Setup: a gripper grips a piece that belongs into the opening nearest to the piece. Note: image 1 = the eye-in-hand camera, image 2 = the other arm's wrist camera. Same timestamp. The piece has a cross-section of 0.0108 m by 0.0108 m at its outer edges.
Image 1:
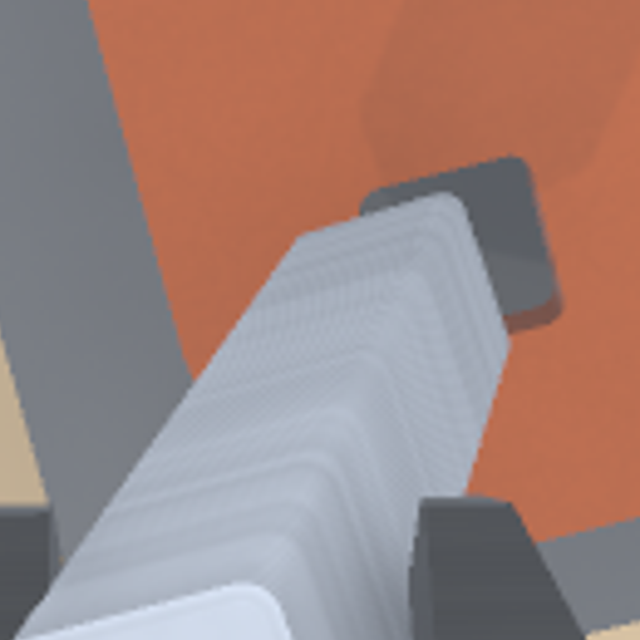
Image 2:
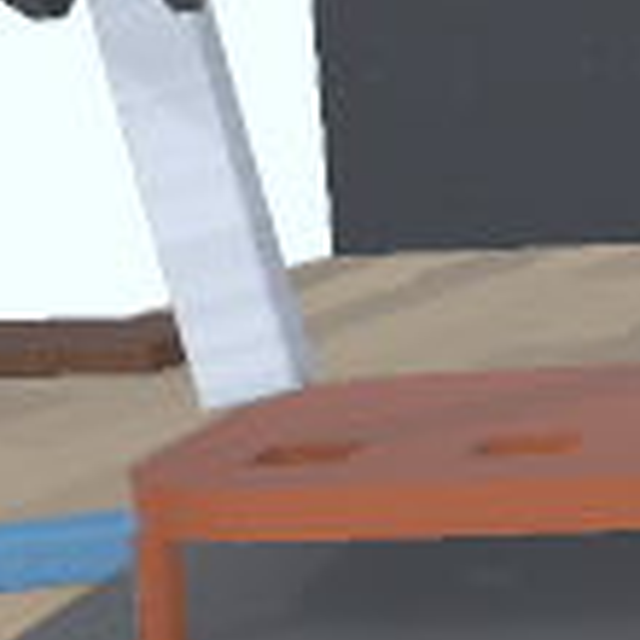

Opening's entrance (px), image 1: (461, 257)
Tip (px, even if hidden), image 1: (401, 296)
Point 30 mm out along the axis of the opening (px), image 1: (512, 375)
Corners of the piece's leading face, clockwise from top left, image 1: (299, 243), (452, 197), (504, 348), (351, 392)
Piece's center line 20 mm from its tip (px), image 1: (351, 397)
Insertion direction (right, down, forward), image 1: [0.00, -0.18, 0.98]
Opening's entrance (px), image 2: (305, 454)
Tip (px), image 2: (261, 396)
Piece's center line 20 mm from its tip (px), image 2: (208, 213)
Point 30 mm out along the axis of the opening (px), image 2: (279, 170)
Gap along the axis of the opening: 6.4 mm
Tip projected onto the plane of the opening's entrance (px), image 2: (267, 455)
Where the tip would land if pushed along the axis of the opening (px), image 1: (395, 274)
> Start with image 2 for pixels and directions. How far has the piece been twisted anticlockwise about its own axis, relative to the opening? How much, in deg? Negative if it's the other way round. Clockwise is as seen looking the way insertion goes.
5
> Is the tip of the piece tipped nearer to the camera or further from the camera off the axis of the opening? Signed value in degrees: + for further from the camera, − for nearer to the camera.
-3
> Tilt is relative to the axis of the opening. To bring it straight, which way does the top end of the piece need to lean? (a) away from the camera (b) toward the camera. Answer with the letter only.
b
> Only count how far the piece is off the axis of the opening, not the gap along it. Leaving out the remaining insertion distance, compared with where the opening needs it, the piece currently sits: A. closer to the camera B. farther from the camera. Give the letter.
B
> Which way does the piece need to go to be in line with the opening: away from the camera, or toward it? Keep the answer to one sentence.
It needs to go toward the camera.
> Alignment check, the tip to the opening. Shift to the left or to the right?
Right
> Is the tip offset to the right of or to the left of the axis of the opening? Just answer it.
Left
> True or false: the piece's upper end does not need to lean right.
false
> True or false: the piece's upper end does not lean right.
true
